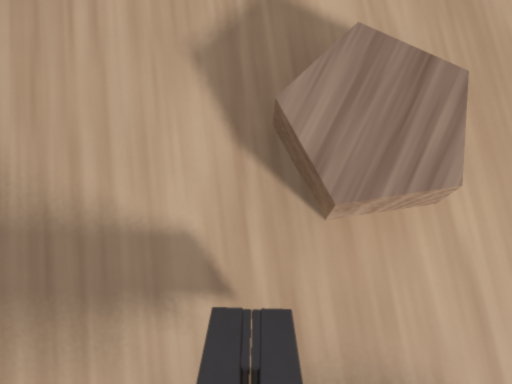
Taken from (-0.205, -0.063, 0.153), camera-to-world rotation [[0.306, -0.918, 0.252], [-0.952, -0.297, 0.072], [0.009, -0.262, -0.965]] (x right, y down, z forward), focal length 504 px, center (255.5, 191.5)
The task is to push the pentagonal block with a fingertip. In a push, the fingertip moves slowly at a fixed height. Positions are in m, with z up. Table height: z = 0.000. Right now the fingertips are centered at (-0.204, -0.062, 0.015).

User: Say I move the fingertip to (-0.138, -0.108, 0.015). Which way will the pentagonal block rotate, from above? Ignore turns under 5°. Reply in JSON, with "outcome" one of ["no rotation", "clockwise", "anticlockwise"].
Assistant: {"outcome": "anticlockwise"}

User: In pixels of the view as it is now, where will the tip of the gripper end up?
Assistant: (470, 152)

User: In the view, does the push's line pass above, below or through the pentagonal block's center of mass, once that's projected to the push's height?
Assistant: Below it
